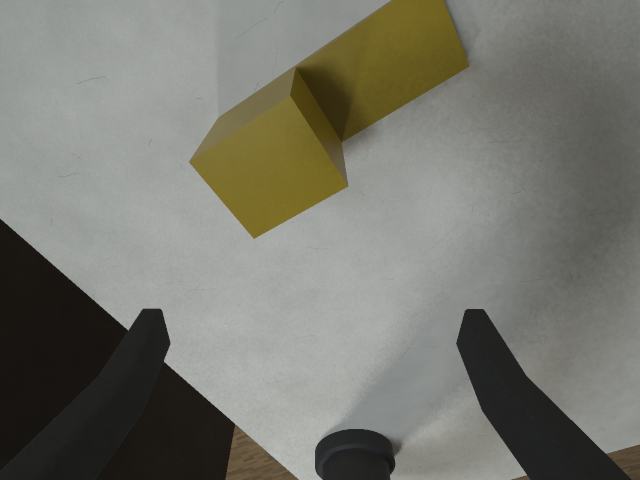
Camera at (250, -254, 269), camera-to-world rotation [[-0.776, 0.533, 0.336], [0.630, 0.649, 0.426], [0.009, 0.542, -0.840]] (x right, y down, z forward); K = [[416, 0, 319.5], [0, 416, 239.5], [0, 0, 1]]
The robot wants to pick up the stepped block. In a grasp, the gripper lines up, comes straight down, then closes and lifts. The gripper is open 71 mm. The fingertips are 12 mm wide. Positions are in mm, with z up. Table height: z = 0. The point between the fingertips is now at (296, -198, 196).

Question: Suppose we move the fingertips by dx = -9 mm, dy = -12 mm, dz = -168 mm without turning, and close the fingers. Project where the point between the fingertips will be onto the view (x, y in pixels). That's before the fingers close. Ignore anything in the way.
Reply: (313, 94)

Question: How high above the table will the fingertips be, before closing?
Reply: 29 mm

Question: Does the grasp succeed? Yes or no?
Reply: No

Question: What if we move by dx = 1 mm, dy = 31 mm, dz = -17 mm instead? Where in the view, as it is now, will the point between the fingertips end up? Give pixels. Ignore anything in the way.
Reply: (375, 344)

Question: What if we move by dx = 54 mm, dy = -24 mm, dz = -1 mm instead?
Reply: (98, 369)
